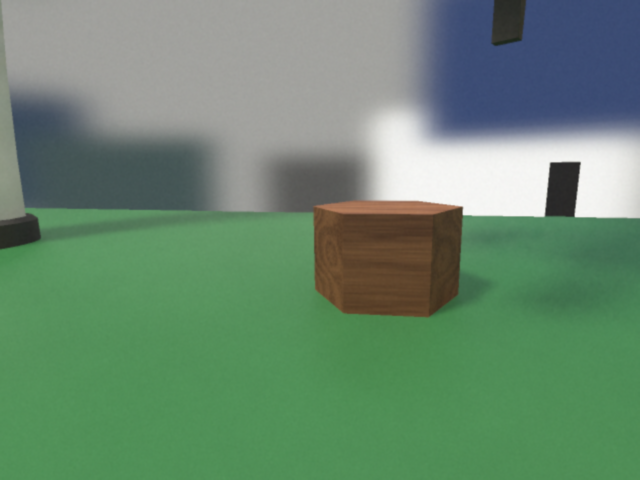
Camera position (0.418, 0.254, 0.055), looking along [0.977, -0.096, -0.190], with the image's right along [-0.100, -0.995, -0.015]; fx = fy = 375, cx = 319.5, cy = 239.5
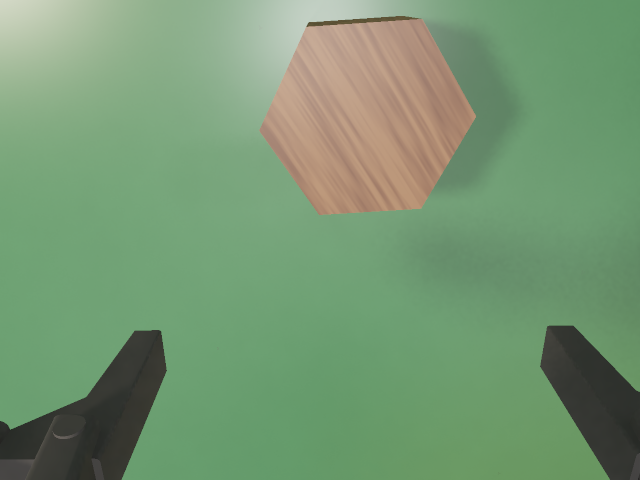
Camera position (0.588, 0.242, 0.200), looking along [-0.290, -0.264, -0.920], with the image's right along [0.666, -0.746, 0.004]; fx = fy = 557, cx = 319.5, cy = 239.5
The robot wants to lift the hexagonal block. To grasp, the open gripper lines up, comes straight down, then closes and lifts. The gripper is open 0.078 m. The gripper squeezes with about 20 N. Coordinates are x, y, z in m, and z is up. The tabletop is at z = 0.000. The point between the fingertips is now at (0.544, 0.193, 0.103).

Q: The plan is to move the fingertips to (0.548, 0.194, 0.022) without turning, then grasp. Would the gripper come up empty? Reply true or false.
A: true
